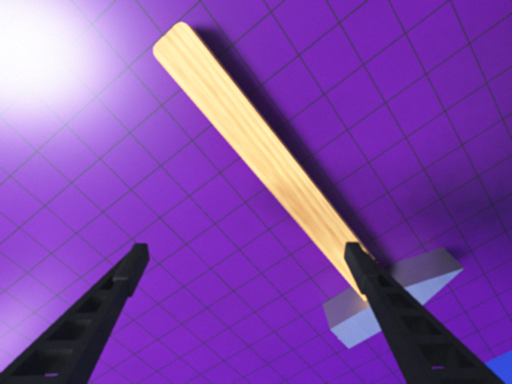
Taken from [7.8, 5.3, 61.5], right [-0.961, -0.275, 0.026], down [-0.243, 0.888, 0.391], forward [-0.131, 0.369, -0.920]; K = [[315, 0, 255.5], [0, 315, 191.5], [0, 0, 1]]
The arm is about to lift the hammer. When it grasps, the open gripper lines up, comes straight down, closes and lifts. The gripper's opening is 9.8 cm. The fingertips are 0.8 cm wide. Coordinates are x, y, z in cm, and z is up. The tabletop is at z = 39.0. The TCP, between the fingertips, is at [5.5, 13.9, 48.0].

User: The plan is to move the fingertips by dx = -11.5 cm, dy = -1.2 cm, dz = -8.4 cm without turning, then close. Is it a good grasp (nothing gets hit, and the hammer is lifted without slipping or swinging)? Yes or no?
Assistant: No

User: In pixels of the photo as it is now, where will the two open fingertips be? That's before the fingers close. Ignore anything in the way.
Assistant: [331, 210] and [455, 209]

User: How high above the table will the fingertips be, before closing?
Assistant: 0.6 cm

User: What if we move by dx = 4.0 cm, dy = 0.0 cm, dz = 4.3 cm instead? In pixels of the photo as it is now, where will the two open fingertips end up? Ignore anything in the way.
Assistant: [2, 295] and [276, 292]

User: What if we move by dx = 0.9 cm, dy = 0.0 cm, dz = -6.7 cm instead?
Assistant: [163, 194] and [304, 194]
